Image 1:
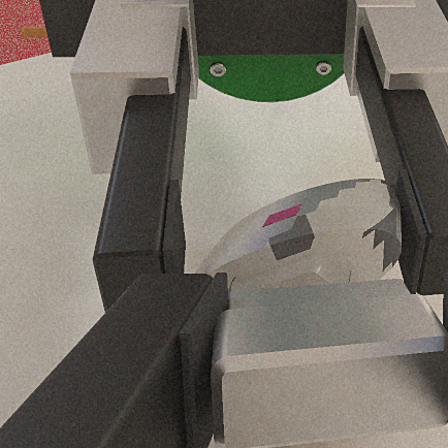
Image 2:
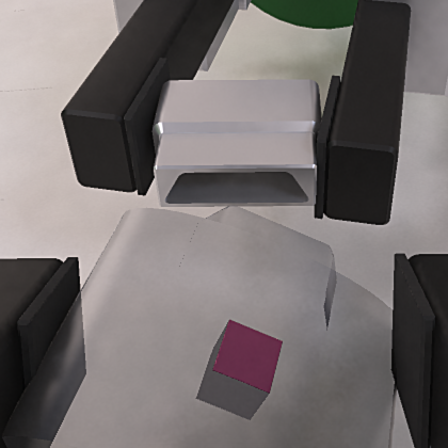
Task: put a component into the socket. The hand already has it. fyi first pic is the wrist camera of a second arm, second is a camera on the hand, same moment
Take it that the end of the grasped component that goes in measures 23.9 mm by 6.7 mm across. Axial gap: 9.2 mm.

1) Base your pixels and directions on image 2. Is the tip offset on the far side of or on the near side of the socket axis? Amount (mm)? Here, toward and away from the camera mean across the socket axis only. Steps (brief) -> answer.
Image 2: tip at [275, 237], socket at [236, 187]
Image 1: tip at [273, 303], socket at [317, 312]
Let g be the gap along the axis, d the offset away from image 2's camera, and s the offset to the right in image 2
s ≈ 6.5 mm
In image 2 it looks 7.4 mm out along the axis: 0.68 g + 0.73 d - 0.03 s = 7.4
In image 1 it looks 3.4 mm out along the axis: 0.43 g - 0.89 d + 0.15 s = 3.4
Solving: g = 9.3 mm, d = 1.8 mm
So: Far side, 1.8 mm
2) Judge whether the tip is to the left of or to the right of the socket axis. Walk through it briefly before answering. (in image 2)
Tip at [275, 237], socket at [236, 187]
Gap along the axis ≈ 9.2 mm
Pushed straight in, it lands at [275, 196]
Its miss has a component of 39.1 px right
Scale that way ≈ 6.0 px/mm
Offset = 39.1 / 6.0 = 6.5 mm
So: Right
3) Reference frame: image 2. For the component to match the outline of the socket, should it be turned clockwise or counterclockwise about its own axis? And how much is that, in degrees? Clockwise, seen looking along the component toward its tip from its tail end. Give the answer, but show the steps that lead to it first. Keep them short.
Across its tip, its midline runs from [210, 210] to [338, 264]
Matched to the socket, that would run from [207, 227] to [344, 248]
So it's rolled about 21° clockwise
So: Counterclockwise, 21°
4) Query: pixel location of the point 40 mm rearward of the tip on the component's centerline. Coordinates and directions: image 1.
[305, 226]
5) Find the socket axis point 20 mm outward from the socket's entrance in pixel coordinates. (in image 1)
[306, 265]
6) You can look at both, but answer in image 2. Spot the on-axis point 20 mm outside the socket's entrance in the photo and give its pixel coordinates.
[230, 283]
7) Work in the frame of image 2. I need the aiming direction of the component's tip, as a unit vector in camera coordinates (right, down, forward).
[0.20, -0.60, 0.77]
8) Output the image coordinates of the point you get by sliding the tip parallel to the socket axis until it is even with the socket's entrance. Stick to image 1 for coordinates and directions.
[276, 328]
